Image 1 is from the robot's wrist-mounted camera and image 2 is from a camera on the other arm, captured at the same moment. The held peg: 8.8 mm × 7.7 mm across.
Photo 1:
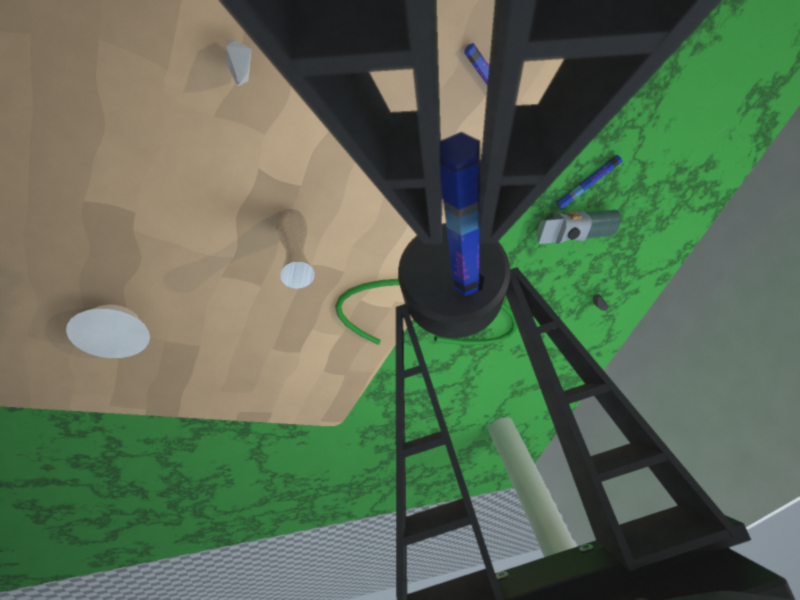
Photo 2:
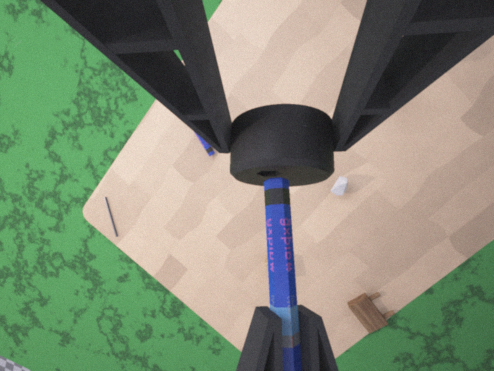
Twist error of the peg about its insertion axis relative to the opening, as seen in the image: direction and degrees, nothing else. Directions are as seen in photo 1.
counterclockwise 3.9°
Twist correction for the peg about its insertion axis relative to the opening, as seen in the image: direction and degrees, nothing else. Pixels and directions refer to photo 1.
clockwise 3.9°
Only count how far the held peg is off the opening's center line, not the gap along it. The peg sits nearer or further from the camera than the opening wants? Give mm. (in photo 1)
Nearer, 2.4 mm.
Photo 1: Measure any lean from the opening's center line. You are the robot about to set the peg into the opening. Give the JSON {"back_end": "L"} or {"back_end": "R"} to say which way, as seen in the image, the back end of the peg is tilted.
{"back_end": "L"}
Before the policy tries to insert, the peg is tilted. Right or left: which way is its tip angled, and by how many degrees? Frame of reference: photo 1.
Right, 3.1 degrees
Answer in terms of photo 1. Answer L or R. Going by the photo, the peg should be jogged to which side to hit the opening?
R
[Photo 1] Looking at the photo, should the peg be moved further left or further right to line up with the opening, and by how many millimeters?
Further right, 1.5 mm
